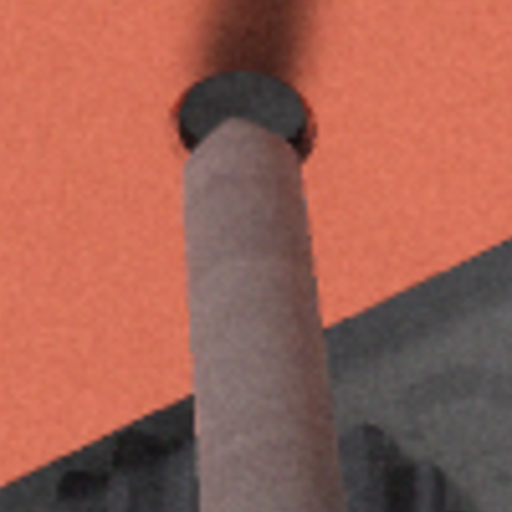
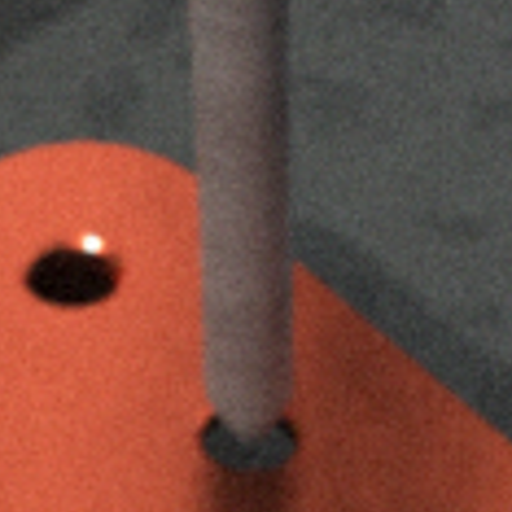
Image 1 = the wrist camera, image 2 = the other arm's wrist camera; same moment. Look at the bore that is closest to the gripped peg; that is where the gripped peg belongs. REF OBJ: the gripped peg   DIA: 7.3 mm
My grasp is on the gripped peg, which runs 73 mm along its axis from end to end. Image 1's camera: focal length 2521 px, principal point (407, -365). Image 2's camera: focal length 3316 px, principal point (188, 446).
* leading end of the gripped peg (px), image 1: (237, 134)
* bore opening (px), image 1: (241, 130)
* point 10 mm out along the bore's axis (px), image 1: (236, 241)
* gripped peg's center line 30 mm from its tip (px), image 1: (271, 492)
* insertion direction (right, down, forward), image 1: [-0.03, -0.47, 0.88]
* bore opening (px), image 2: (249, 431)
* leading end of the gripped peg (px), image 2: (250, 431)
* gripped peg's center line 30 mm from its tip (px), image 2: (243, 128)
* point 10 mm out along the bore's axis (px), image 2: (253, 342)
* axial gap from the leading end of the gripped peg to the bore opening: 0.3 mm
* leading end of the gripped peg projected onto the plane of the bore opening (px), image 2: (250, 433)
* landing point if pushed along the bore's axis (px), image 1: (237, 131)
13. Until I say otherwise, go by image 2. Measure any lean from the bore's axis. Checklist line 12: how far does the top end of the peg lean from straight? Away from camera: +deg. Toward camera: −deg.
4.7°
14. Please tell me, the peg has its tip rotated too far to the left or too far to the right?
Too far to the right.
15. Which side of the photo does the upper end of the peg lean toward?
The left.
